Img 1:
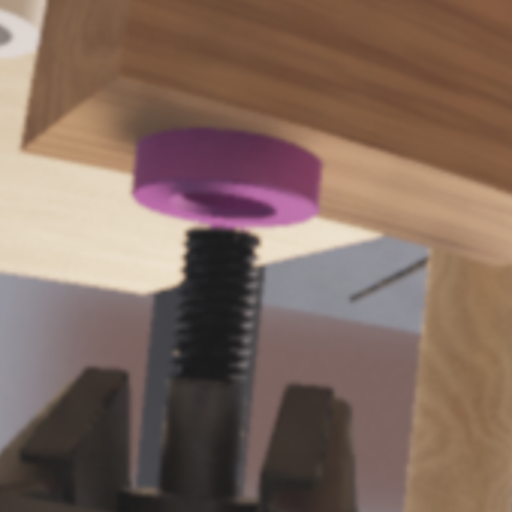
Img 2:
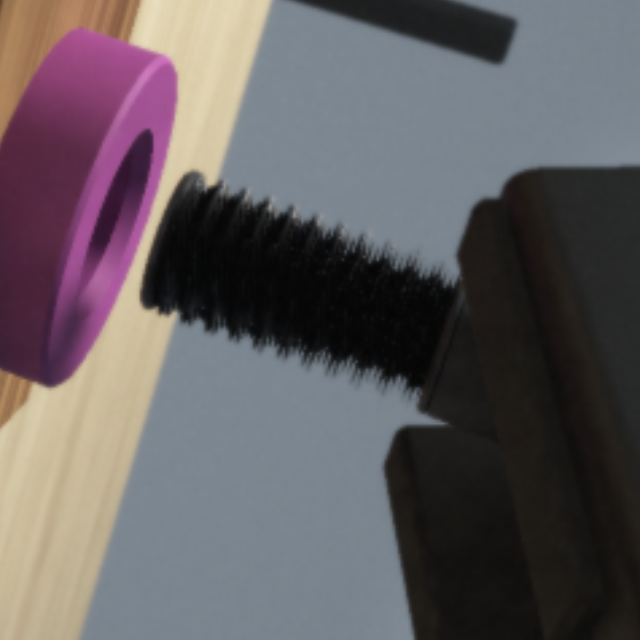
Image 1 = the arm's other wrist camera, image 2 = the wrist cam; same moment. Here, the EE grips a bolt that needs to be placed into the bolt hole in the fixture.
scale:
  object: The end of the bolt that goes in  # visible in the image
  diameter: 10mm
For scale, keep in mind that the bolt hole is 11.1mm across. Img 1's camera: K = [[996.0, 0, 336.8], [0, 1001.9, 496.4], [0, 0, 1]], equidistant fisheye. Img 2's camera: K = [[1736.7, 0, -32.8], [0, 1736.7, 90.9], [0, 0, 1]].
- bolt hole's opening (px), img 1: (223, 206)
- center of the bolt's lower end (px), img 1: (223, 234)
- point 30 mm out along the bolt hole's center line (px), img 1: (198, 453)
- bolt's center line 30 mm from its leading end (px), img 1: (198, 482)
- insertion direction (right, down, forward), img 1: [0.09, -0.99, -0.04]
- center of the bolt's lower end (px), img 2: (165, 238)
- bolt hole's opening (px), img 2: (116, 224)
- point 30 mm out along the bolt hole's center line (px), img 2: (576, 391)
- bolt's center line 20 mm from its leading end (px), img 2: (470, 348)
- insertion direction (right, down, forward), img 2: [-0.90, -0.32, 0.29]
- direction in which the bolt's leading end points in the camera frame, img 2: [-0.90, -0.31, 0.29]
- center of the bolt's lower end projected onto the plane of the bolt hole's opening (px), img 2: (116, 220)
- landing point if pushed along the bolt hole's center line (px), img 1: (226, 207)
